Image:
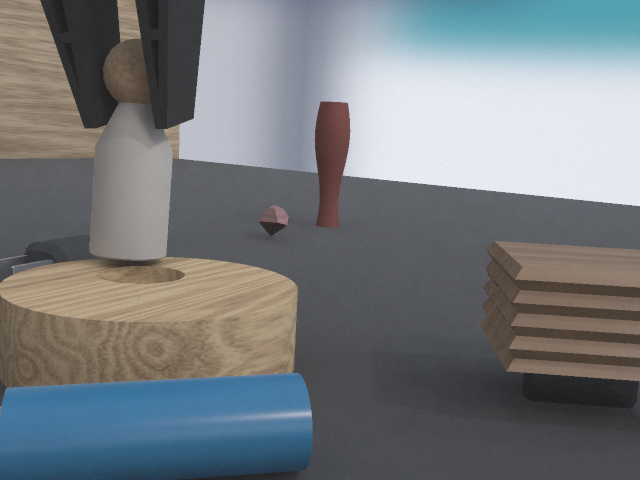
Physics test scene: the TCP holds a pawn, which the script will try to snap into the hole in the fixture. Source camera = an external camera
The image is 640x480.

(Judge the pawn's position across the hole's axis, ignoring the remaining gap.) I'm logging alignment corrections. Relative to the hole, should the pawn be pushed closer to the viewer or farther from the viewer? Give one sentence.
It should be pushed closer to the viewer.

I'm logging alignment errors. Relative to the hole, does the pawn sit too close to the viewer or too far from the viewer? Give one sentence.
It sits too far from the viewer.

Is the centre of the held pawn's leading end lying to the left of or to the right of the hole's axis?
left

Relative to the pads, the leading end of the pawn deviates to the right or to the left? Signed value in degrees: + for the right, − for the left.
-3.9

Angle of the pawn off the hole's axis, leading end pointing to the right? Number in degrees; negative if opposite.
-2.5

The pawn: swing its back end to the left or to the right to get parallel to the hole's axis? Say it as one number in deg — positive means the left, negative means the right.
2.5

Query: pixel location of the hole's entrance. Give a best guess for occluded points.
(141, 274)

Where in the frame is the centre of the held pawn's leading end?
(128, 254)

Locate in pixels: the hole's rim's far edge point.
(141, 266)

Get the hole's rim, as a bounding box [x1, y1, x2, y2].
[96, 266, 184, 283]

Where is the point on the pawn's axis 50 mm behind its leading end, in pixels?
(138, 86)

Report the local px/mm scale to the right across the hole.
3.7

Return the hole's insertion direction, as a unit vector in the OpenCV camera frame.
[-0.05, 0.99, 0.15]

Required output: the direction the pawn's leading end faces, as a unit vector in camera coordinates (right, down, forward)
[-0.09, 0.99, 0.11]

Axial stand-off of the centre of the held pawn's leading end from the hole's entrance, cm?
0.2 cm

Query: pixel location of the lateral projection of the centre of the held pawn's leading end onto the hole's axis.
(141, 266)

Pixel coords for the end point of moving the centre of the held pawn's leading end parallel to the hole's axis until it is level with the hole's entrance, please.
(128, 261)

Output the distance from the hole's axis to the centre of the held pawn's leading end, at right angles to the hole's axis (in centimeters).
1.9 cm
